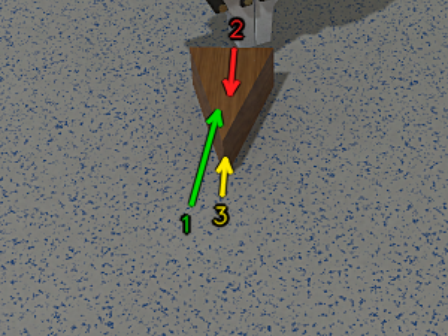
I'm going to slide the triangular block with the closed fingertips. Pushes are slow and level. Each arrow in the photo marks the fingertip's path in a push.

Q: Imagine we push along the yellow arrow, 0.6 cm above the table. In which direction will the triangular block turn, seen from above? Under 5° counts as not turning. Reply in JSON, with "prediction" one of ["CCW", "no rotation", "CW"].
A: {"prediction": "no rotation"}
